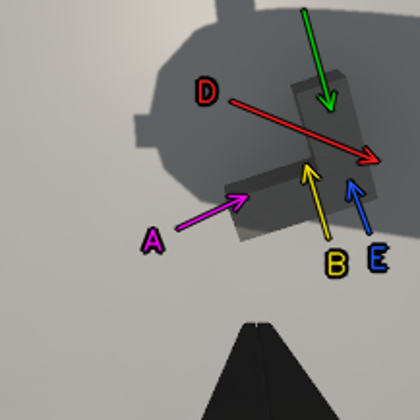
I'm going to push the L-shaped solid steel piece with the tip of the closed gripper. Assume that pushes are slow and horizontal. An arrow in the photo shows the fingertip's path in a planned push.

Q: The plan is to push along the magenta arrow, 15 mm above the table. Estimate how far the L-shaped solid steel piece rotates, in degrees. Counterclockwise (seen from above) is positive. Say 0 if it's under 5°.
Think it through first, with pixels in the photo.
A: The push goes from (177, 228) to (245, 196).
In the photo, it goes mostly right.
The center of mass is at (308, 167).
The push's line passes through the center of mass.
Pushing right, through the center of mass, slides it with almost no turn.
Answer: 0
